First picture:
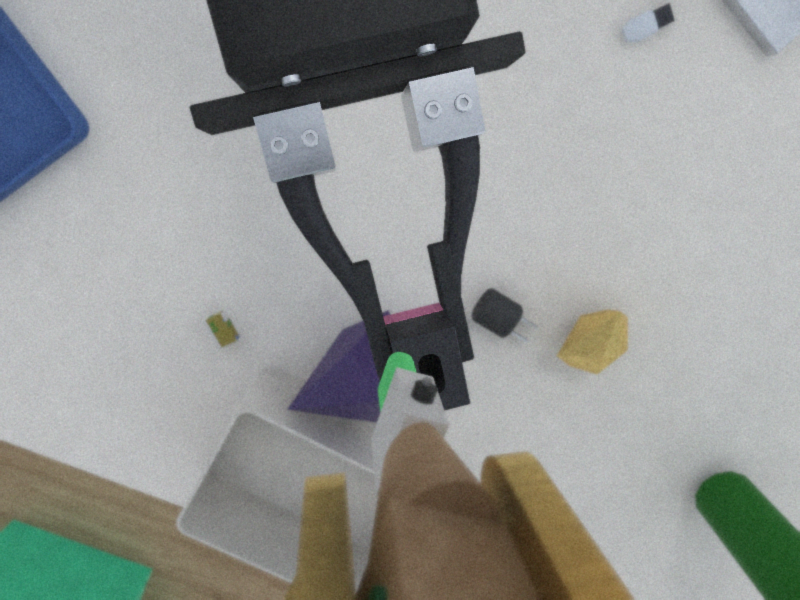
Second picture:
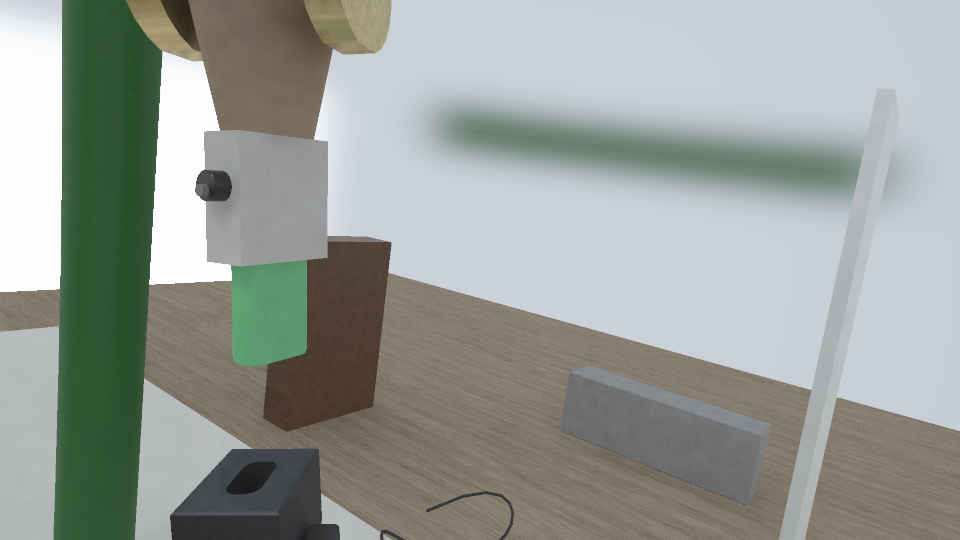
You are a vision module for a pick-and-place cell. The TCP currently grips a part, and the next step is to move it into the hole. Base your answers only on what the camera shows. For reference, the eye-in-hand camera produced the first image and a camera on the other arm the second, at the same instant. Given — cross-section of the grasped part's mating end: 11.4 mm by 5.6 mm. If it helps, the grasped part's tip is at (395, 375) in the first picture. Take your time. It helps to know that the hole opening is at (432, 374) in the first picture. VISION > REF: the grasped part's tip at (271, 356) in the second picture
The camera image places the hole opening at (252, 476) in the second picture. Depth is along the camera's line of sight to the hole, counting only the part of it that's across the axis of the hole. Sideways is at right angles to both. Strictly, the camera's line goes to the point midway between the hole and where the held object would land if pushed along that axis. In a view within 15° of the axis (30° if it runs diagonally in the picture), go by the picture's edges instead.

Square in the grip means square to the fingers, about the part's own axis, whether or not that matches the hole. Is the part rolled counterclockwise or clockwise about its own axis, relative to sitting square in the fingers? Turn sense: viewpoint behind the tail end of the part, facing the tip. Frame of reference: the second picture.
Clockwise
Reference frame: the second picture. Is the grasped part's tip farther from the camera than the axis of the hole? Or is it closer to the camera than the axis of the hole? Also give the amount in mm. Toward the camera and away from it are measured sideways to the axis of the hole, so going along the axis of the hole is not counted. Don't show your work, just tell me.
Closer, 17 mm
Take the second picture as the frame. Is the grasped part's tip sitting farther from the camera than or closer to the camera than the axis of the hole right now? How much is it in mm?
Closer, 17 mm
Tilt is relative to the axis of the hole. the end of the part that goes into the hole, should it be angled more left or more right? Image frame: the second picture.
right
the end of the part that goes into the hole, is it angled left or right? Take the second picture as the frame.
left
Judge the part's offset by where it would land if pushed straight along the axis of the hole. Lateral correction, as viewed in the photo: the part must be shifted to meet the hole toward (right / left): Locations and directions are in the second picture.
Left
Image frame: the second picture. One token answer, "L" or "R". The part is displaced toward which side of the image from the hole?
R
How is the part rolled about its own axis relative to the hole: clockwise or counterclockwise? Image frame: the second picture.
Clockwise
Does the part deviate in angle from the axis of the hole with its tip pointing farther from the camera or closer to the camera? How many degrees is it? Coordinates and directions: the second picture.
Closer, 1°
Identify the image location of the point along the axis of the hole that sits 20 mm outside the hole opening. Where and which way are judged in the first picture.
(447, 408)
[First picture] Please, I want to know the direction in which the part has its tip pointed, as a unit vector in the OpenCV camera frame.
[-0.09, -0.30, 0.95]
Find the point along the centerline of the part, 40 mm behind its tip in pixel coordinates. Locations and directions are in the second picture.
(268, 79)
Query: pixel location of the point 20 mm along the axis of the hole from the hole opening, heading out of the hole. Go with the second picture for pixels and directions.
(245, 369)
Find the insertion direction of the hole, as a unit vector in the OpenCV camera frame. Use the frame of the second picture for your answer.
[0.00, 0.99, 0.15]
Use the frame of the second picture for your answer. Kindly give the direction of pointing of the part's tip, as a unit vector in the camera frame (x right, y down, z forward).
[-0.03, 0.99, 0.12]
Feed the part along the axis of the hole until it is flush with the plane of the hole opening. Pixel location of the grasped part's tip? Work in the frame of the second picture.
(280, 523)
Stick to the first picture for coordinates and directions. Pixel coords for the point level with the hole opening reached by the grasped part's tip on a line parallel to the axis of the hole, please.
(383, 334)
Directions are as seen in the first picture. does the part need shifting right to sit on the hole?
yes
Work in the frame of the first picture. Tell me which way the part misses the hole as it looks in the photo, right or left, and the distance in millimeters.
Left, 8 millimeters
